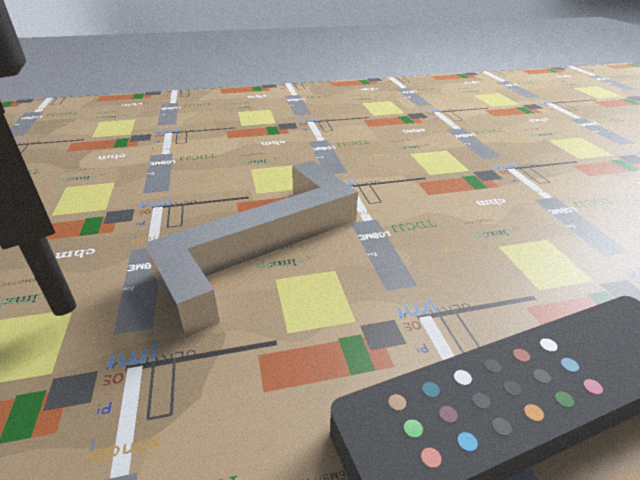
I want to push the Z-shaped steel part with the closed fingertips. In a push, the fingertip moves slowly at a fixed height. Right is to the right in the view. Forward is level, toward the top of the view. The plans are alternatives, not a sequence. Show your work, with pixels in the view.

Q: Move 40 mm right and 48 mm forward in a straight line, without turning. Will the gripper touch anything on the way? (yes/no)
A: Path of the gripper's tip: (63, 305) to (168, 249)
Height above the table: 14 mm to 14 mm
After 45 mm, a finger hits the Z-shaped steel part at (149, 250).
Answer: yes

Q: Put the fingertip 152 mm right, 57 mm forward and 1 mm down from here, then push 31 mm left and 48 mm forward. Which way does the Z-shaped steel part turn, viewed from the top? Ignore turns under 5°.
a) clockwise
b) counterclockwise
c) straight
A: Center of mass: (262, 230)
Path: (349, 243) to (303, 204)
Looking along the push, its line passes 40 mm right of the center of mass.
Pushing on the right turns it counterclockwise.
Answer: b
